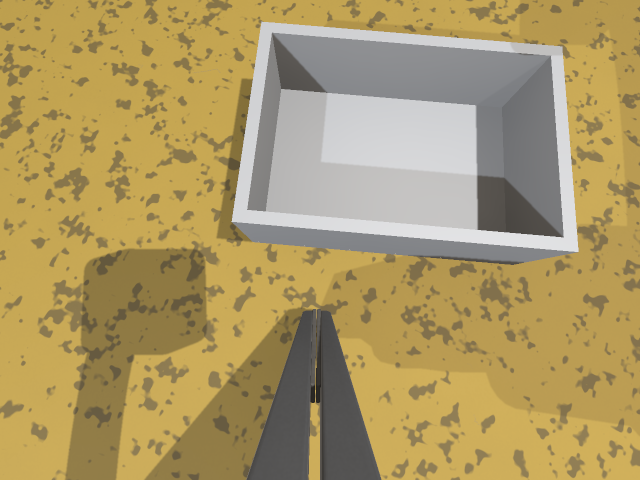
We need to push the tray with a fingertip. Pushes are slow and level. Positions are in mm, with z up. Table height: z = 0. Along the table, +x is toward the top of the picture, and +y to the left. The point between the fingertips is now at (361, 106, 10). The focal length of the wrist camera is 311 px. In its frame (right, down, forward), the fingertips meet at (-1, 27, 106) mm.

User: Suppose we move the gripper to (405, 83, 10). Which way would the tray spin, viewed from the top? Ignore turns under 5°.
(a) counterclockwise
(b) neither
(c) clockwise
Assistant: b

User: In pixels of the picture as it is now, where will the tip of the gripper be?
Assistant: (377, 194)

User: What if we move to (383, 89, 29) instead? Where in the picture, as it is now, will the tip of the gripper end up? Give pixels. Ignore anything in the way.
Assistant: (373, 244)
